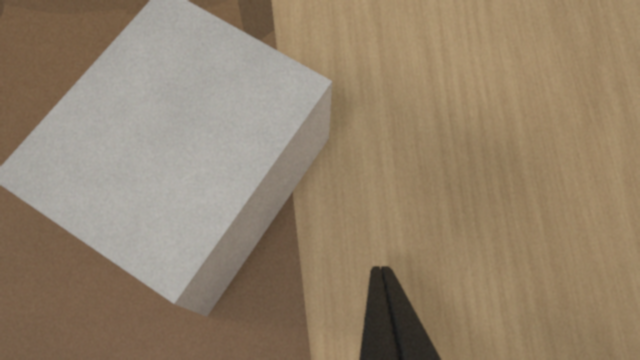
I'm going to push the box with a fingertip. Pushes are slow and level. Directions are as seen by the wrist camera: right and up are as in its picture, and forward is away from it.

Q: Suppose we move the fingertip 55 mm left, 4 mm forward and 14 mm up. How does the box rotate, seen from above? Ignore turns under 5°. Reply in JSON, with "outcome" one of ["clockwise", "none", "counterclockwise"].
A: {"outcome": "clockwise"}

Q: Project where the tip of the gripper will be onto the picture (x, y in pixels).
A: (168, 215)

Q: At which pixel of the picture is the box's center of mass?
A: (185, 155)

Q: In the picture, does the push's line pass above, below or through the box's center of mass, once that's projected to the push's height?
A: Below it
